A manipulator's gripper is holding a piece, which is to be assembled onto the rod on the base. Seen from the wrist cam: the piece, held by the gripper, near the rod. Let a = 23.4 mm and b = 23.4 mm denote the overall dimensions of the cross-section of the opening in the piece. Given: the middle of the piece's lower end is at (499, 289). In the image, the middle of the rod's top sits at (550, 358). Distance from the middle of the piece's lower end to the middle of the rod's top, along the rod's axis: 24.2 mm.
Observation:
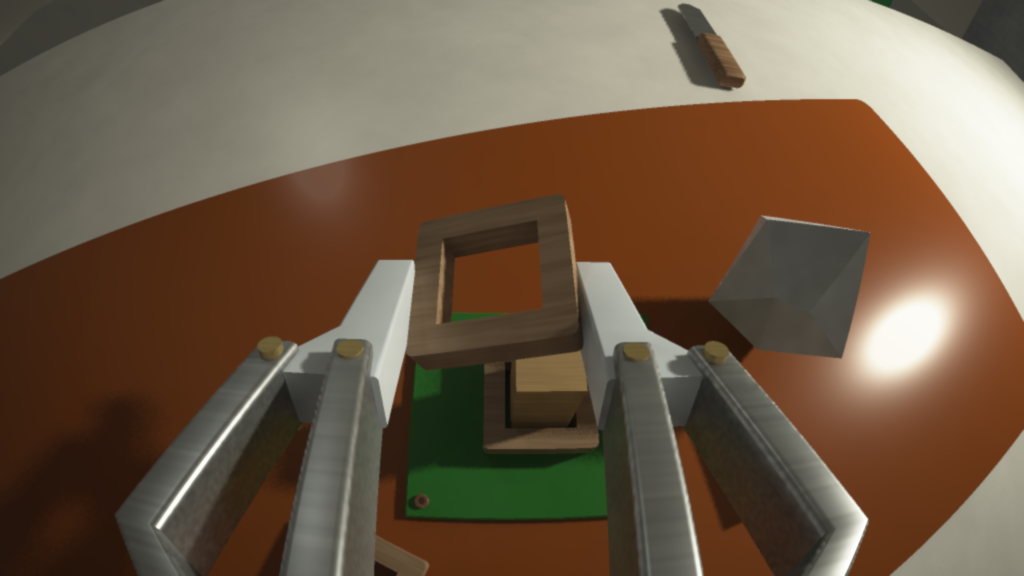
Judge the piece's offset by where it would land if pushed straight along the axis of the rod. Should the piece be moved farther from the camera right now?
No
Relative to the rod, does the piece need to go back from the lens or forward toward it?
Forward toward the lens, 4.8 mm.
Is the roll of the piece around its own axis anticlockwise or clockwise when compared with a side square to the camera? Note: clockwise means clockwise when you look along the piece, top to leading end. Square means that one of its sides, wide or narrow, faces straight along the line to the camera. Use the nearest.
clockwise
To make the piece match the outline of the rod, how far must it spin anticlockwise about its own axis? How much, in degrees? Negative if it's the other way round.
-1
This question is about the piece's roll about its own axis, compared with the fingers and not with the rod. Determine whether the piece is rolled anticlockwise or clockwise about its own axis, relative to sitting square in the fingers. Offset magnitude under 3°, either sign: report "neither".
neither
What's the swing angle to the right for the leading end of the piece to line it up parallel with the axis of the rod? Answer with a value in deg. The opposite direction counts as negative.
-18
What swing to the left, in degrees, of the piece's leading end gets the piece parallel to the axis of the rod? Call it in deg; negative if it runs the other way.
+18
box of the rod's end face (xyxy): [515, 327, 587, 391]
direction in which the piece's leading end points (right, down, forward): [0.28, 0.51, 0.82]
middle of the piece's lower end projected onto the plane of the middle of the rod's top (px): (497, 334)
